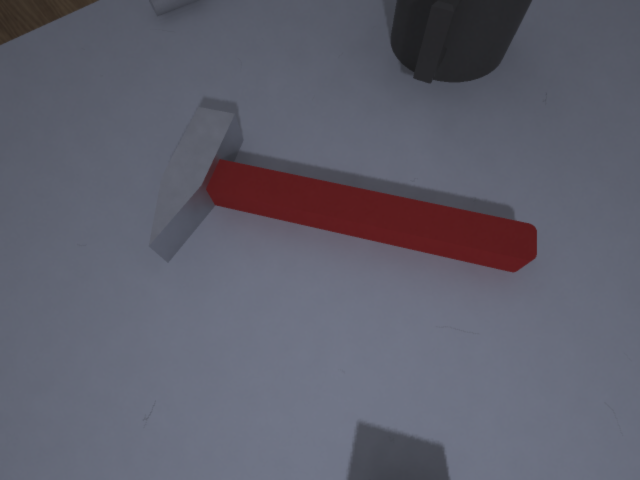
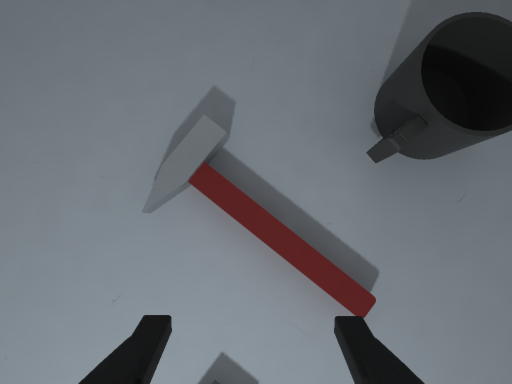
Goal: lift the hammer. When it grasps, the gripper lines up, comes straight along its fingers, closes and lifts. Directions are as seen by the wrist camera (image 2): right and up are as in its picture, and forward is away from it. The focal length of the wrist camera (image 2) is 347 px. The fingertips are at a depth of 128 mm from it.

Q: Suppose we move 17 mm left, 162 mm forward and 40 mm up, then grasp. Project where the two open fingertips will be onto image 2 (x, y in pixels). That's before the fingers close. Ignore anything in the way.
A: [198, 202] and [270, 203]

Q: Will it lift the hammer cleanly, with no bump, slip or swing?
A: No

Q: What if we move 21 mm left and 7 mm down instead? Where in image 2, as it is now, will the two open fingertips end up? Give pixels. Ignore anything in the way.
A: [115, 341] and [278, 342]

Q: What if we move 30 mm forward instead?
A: [187, 298] and [319, 299]

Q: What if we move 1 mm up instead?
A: [171, 319] and [333, 320]

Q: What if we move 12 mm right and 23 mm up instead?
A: [204, 261] and [366, 262]

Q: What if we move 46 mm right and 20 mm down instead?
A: [297, 377] and [459, 378]

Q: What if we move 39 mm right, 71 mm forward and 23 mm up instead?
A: [269, 236] and [373, 237]

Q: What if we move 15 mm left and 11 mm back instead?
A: [119, 336] and [297, 337]
